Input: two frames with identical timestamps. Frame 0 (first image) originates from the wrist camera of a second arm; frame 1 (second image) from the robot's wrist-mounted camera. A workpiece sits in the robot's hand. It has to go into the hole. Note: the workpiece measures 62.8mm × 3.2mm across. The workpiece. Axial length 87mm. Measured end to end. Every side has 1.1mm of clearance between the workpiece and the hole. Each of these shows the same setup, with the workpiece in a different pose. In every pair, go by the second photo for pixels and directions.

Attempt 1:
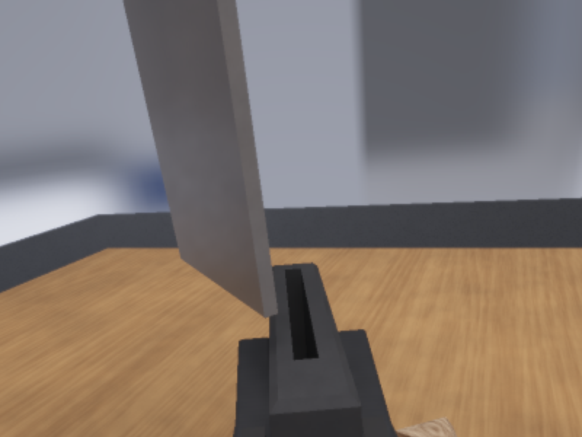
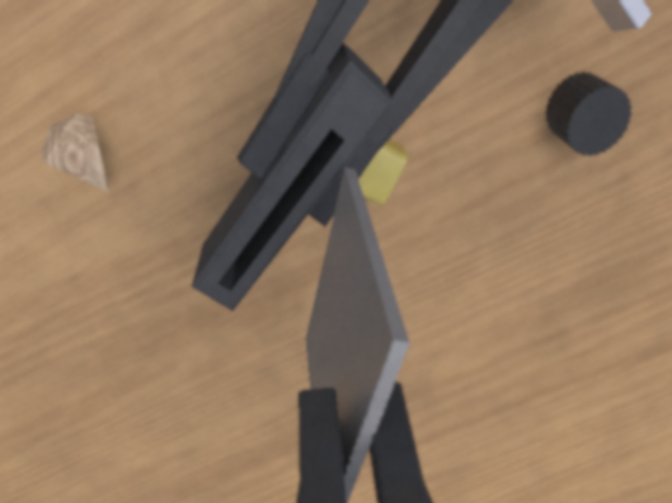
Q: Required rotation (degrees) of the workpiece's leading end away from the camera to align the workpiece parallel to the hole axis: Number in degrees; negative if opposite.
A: 1
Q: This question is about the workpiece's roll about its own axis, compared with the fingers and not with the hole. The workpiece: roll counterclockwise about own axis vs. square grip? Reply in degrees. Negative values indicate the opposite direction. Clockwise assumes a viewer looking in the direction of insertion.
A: -16
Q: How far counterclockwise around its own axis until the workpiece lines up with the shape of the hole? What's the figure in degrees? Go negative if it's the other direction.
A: -26
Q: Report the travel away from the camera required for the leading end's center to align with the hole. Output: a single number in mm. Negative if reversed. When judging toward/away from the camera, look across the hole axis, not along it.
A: -12
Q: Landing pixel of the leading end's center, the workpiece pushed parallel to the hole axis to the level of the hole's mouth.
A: [326, 251]

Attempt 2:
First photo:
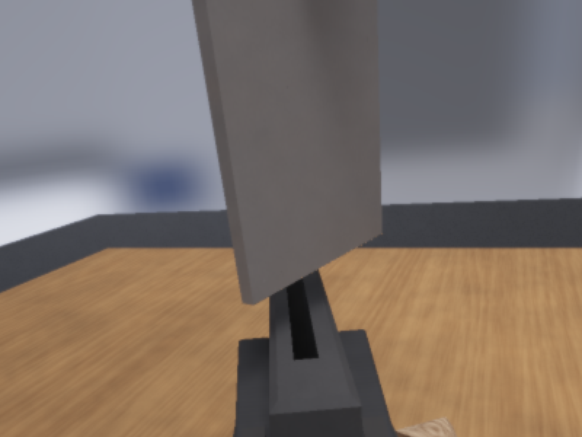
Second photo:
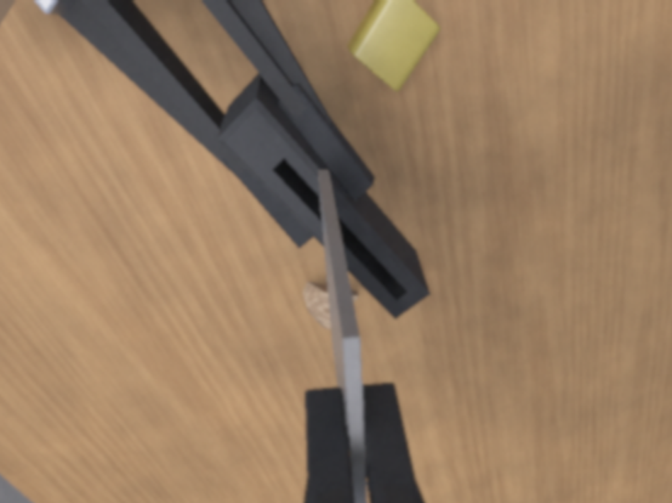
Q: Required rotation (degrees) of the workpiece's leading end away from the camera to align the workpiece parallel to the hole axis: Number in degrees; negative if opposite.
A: -1
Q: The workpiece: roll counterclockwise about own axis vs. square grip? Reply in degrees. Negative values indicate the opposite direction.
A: 0
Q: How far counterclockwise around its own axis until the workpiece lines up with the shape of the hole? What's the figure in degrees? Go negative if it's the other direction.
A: 38
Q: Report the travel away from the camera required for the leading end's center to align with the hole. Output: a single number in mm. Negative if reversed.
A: -4
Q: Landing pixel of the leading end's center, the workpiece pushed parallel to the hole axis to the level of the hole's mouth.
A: [329, 250]

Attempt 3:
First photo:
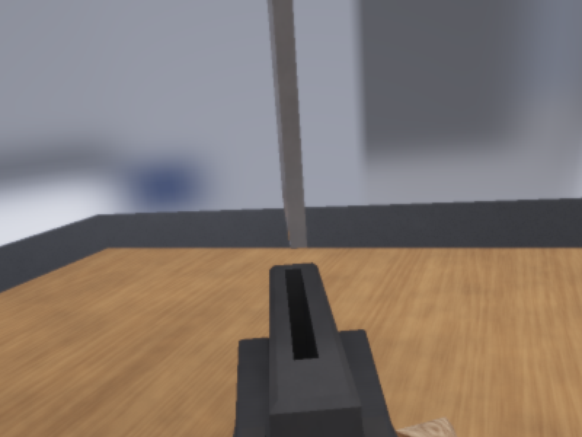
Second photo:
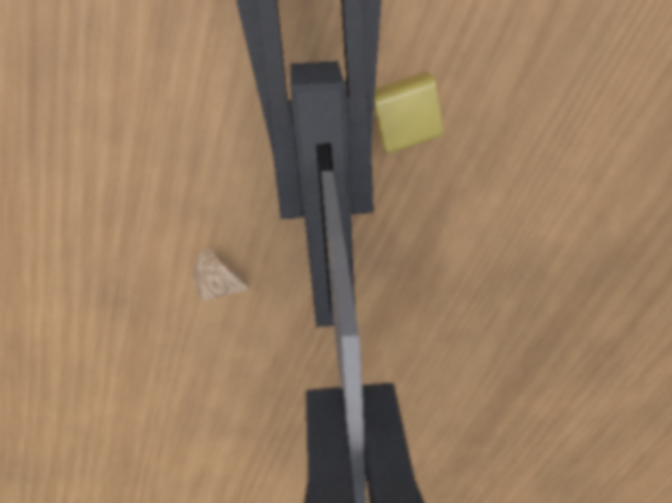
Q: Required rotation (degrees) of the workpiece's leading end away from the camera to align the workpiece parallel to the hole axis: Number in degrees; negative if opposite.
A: 0
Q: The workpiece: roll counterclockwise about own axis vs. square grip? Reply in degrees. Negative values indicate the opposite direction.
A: 0
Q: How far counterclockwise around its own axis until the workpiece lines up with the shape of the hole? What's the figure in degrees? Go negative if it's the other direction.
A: 0
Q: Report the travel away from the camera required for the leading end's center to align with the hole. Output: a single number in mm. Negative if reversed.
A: 0
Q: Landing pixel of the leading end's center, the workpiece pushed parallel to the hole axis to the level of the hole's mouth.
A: [330, 236]

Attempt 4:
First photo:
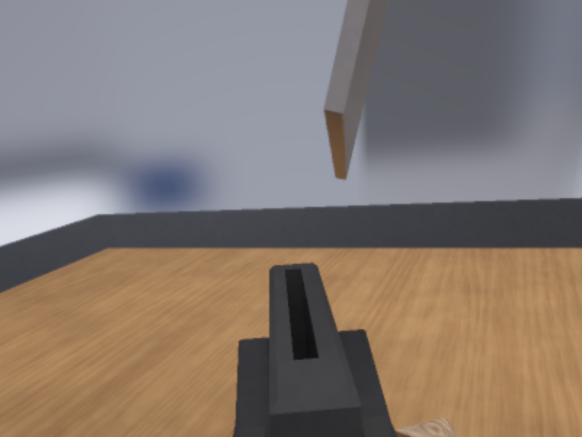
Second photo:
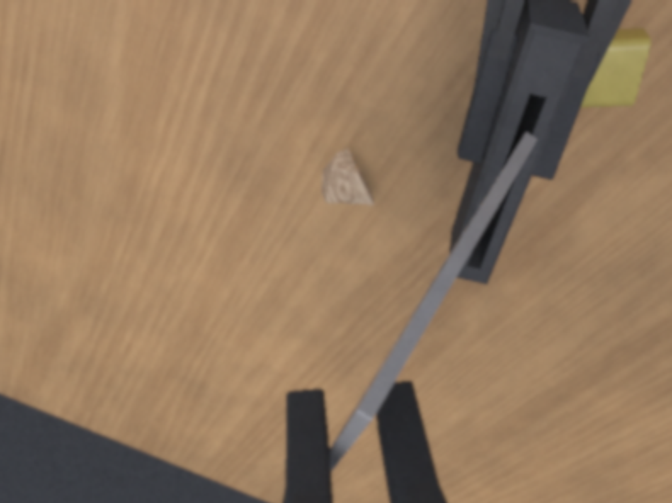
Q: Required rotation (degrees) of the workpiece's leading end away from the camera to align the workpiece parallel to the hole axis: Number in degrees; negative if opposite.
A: 8
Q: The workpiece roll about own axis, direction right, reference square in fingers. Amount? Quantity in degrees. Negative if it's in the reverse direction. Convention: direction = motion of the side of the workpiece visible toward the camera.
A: 15
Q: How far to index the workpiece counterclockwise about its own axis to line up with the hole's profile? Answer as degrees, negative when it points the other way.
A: 11
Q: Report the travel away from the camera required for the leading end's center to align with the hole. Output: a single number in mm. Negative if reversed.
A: 12
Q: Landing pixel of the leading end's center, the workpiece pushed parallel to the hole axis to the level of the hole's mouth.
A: [480, 159]
